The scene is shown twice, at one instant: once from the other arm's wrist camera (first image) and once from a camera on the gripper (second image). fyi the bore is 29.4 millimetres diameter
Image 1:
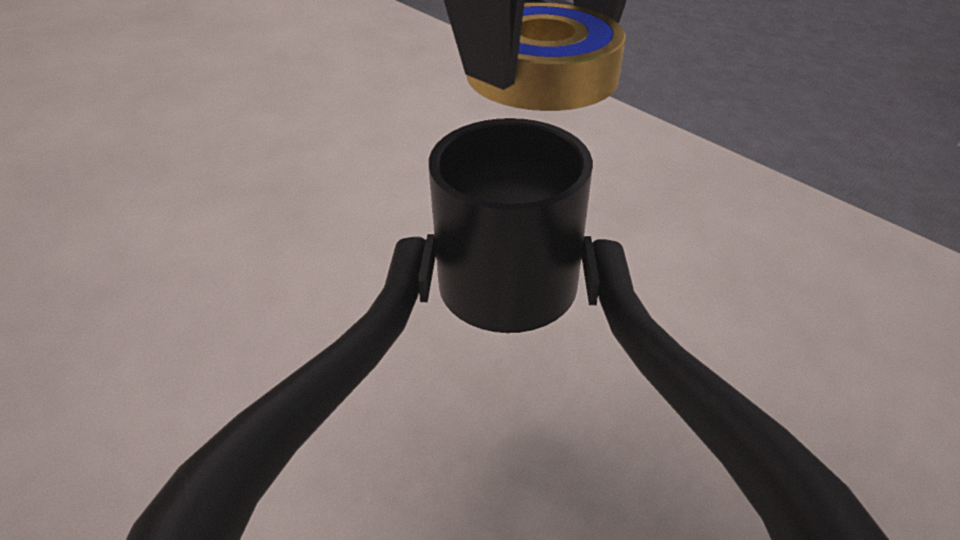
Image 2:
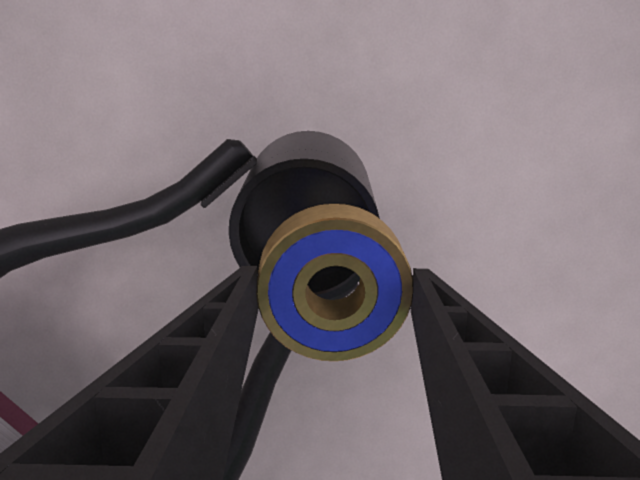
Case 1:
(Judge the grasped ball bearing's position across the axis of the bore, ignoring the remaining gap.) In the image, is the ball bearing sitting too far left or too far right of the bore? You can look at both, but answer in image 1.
Right

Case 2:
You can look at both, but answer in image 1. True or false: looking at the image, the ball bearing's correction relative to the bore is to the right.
False

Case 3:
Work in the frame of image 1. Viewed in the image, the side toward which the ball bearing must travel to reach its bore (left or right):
Left

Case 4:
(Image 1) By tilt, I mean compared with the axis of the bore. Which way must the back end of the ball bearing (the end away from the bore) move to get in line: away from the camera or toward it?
Toward it

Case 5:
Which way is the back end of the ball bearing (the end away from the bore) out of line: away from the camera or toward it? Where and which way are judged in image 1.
Away from the camera

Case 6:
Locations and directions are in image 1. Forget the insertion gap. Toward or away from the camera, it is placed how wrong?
Too far away from the camera

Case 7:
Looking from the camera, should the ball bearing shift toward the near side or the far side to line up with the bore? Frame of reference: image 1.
Near side
